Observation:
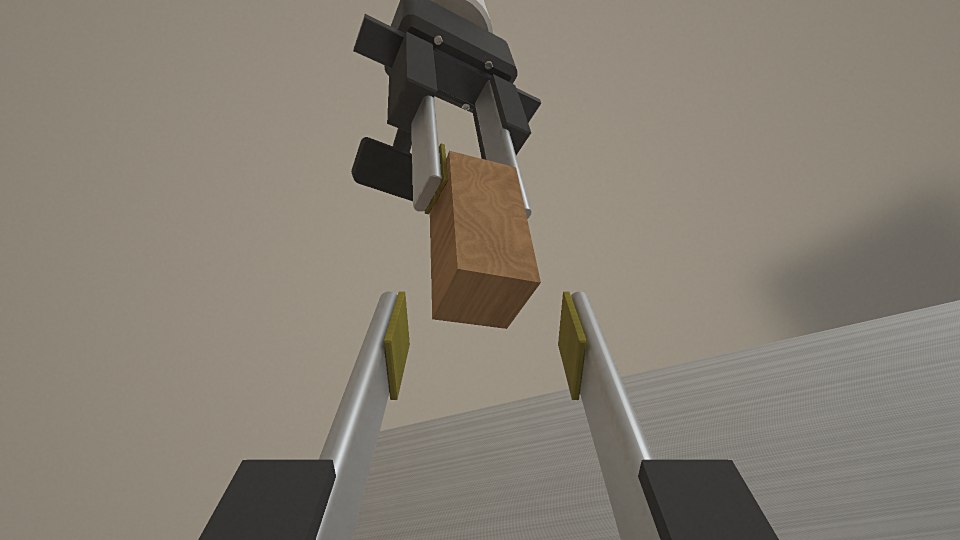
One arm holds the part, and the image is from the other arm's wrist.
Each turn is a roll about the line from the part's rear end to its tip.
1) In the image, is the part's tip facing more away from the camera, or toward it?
toward
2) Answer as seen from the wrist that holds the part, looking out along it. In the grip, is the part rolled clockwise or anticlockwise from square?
clockwise
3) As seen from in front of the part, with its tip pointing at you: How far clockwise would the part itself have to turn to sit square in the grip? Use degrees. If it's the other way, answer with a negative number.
8
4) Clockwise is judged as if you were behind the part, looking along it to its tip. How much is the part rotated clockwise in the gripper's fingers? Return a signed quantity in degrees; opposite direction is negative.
8
